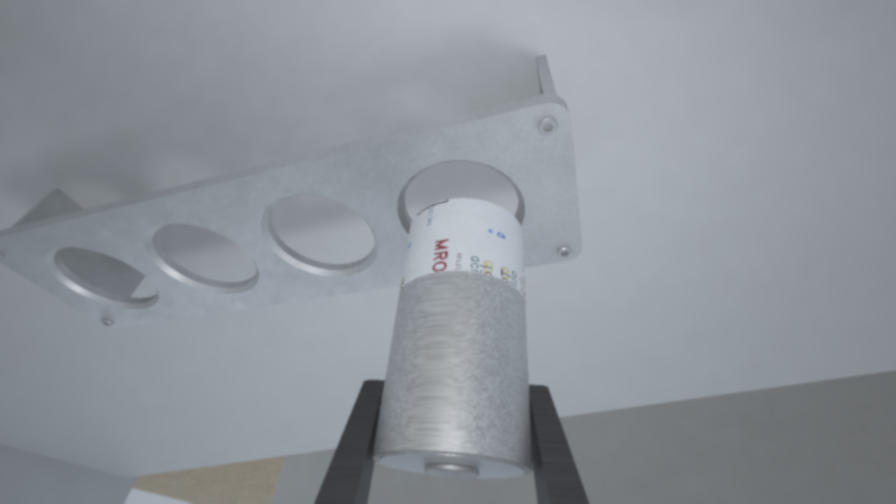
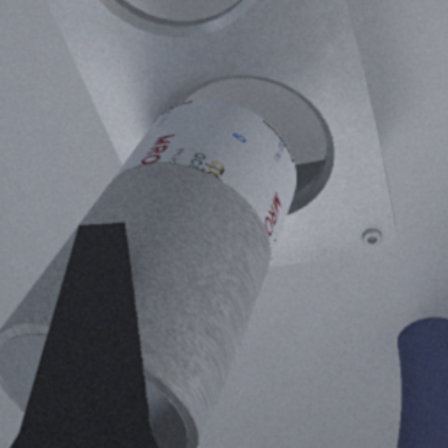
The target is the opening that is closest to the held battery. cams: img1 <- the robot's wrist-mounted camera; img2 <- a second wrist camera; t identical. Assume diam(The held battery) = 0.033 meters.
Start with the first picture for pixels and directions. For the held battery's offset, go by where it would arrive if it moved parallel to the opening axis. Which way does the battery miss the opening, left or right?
right
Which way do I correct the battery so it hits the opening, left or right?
left
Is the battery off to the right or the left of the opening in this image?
The right
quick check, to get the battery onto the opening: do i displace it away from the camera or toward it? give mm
toward the camera, 5 mm
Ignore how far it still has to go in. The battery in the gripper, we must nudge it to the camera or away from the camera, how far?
To the camera, 5 mm.
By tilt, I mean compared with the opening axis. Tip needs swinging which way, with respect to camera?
Away from the camera.
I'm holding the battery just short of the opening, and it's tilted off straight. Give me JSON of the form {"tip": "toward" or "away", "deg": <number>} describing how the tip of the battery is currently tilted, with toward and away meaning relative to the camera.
{"tip": "toward", "deg": 7}
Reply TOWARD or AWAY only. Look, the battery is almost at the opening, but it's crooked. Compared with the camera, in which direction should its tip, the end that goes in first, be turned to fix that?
AWAY
